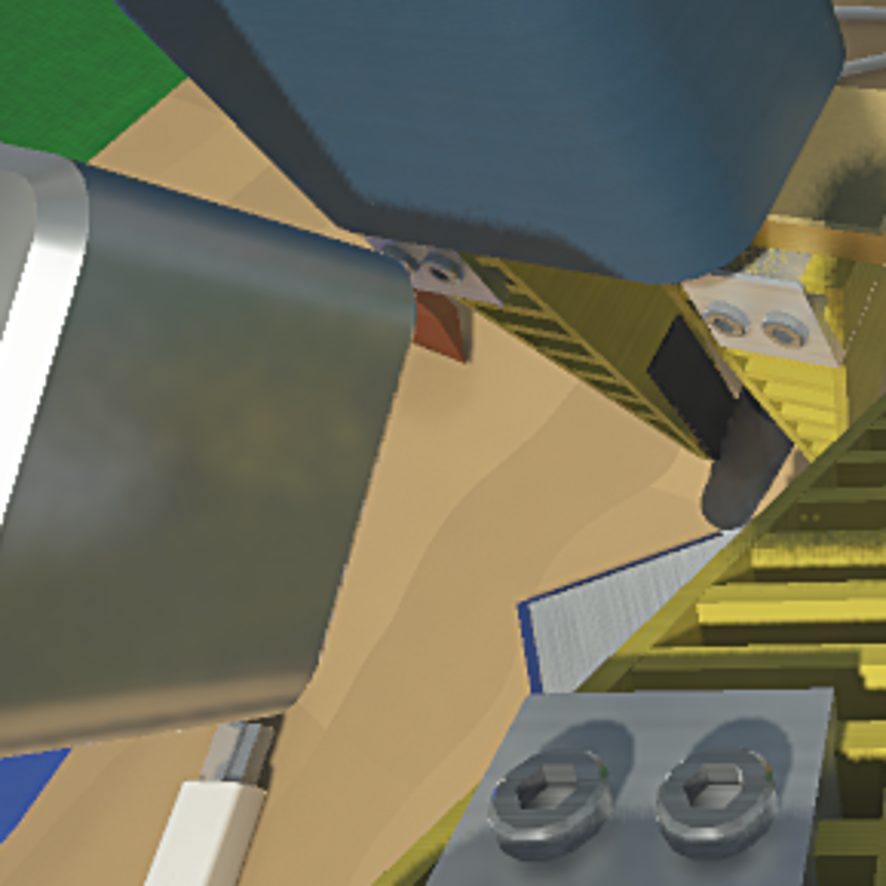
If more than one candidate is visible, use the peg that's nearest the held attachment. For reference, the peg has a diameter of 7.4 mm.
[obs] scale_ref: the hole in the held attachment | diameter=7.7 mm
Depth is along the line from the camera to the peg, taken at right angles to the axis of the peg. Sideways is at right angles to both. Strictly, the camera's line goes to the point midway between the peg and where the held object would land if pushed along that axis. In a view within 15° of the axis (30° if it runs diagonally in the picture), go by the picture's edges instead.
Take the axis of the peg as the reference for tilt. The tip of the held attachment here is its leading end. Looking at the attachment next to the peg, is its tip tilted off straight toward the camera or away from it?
Its tip is tilted off away from the camera.
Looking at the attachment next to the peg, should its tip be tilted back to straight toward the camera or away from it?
Its tip should be tilted back toward the camera.
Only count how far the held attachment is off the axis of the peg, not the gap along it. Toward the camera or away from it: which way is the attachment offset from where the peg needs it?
Toward
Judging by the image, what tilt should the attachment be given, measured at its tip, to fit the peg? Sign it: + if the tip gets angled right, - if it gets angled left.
15°
